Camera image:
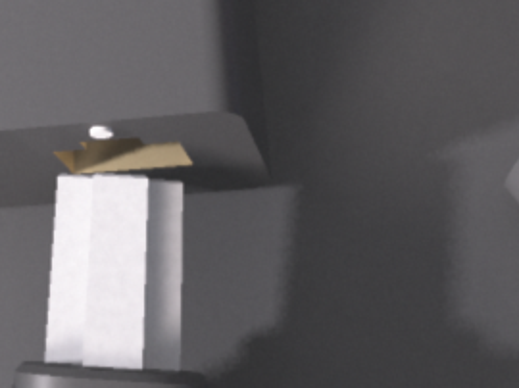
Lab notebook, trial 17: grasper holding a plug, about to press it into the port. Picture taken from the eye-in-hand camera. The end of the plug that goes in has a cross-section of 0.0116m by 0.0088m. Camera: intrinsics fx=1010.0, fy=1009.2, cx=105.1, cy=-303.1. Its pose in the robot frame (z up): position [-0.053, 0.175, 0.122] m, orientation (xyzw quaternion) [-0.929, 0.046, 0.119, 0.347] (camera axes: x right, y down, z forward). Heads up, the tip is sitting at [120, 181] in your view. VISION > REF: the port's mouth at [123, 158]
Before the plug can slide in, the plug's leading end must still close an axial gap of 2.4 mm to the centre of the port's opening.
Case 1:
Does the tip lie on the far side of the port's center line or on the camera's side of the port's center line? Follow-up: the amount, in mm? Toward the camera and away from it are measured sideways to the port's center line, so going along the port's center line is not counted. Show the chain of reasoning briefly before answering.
Tip at [120, 181], port at [123, 158]
Gap along the axis ≈ 2.4 mm
Pushed straight in, it lands at [119, 155]
Its miss has a component of 2.9 px towards the camera
Scale that way ≈ 3.17 px/mm
Offset = 2.9 / 3.17 = 0.9 mm
Final answer: 0.9 mm to the camera's side
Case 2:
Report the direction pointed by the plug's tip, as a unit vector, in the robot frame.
[0.10, 0.98, 0.14]
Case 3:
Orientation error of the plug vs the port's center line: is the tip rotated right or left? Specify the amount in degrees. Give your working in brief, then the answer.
Tip at [120, 181]
10 mm back along its center line: [114, 302]
If it were straight, that would be at [121, 300]
The difference has a component of 6.5 px left
At about 11.07 px/mm, that's 6.5 / 11.07 = 0.6 mm
Its tail end leans asin(0.6 / 10) = 3° that way, so its tip points right
Final answer: 3° right
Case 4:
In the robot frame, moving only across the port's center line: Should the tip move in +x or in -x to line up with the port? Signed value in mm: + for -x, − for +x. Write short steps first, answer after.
Move right ≈ 0.4 mm, along [0.97, 0.00, -0.24]
Move away from the camera ≈ 0.9 mm, along [-0.24, 0.00, -0.97]
x: 0.4 × 0.97 + 0.9 × -0.24 = 0.2 mm
Final answer: -0.2
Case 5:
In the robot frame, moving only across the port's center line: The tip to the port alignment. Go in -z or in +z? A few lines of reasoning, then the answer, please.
Move right ≈ 0.4 mm, along [0.97, 0.00, -0.24]
Move away from the camera ≈ 0.9 mm, along [-0.24, 0.00, -0.97]
z: 0.4 × -0.24 + 0.9 × -0.97 = -1.0 mm
Final answer: -z
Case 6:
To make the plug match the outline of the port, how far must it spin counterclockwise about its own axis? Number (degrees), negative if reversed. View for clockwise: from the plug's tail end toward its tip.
15
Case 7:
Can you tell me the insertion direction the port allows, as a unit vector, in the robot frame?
[0.00, 1.00, 0.00]
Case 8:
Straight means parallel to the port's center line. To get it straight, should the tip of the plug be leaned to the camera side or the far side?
Lean it 9° to the far side.
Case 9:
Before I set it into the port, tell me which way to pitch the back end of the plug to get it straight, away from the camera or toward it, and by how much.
Toward the camera by 9°
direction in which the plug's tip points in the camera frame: [0.05, -0.85, 0.52]
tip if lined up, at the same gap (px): [124, 183]
